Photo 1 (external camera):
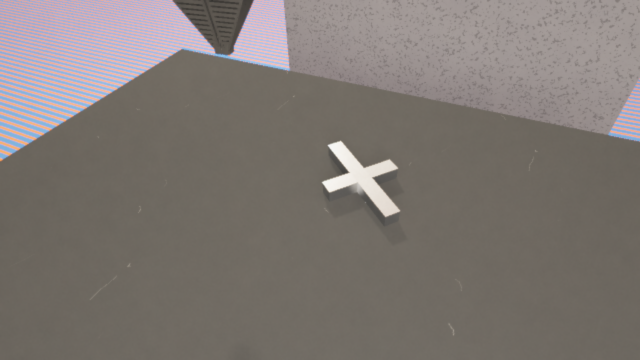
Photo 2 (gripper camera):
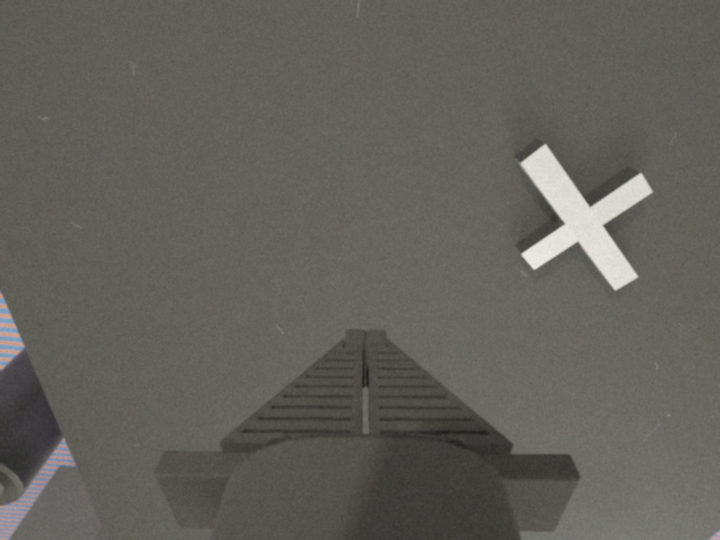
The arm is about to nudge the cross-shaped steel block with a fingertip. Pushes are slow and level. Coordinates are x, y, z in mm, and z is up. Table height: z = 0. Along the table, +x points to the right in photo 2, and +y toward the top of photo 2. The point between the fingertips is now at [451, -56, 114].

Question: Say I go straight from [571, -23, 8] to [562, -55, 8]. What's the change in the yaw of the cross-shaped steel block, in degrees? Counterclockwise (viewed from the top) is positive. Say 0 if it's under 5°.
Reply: 18
